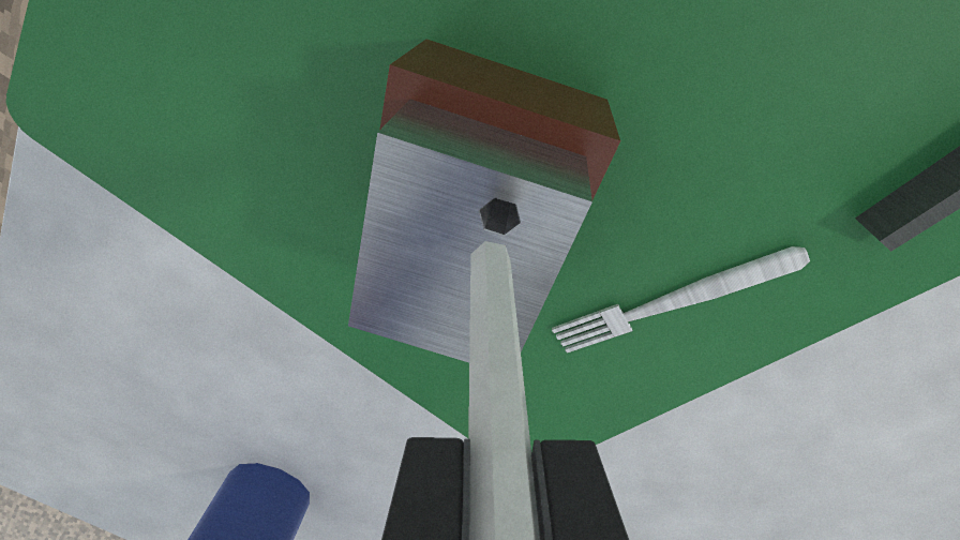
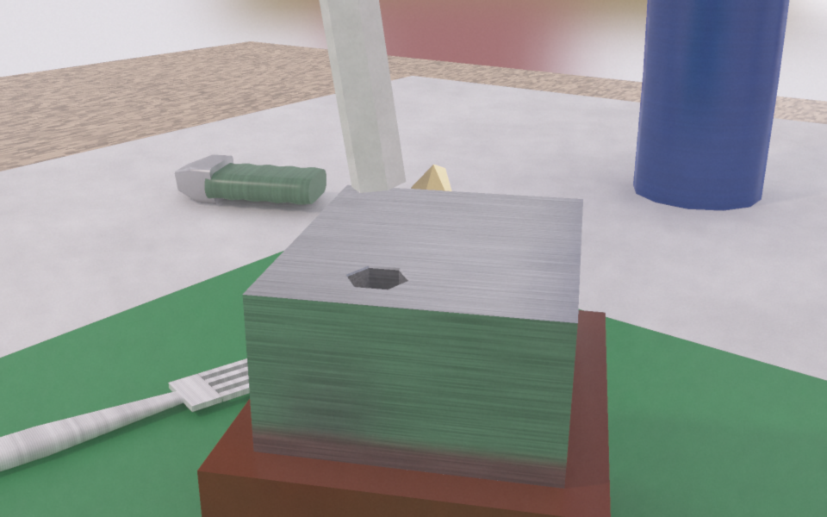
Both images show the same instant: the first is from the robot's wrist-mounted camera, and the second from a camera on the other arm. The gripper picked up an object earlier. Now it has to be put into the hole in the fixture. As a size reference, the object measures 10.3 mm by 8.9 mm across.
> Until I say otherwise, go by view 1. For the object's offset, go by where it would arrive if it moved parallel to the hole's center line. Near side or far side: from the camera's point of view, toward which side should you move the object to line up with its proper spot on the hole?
Near side
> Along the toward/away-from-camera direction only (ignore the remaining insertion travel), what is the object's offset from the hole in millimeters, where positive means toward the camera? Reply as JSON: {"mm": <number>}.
{"mm": -2}
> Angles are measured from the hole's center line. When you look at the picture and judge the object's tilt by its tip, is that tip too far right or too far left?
The tip is too far left.
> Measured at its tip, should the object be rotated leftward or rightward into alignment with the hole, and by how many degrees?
Rightward, 8°
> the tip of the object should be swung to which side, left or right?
right
